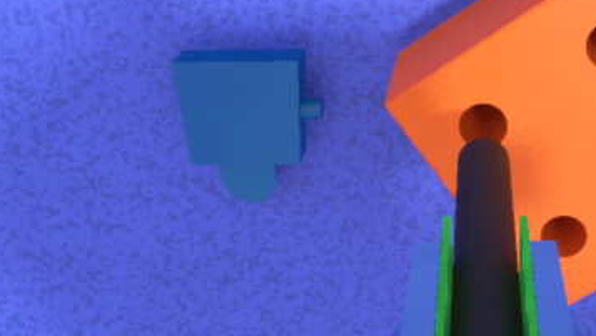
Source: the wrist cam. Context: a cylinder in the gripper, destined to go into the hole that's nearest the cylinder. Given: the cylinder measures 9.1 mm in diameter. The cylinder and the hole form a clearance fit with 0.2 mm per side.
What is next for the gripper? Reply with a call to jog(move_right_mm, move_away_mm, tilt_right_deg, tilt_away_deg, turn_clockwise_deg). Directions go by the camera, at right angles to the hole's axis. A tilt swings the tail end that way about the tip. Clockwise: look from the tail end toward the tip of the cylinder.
jog(0.0, 0.0, 0, 0, 0)
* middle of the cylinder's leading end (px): x=483, y=161
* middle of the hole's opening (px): x=483, y=126
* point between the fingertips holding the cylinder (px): x=485, y=277
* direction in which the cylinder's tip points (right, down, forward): [0.00, -0.33, 0.94]
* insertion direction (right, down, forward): [0.01, -0.33, 0.94]
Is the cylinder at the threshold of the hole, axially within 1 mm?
no
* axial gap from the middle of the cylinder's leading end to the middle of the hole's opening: 16.6 mm
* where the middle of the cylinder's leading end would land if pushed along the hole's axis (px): x=483, y=126
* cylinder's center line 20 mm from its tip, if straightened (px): x=484, y=214
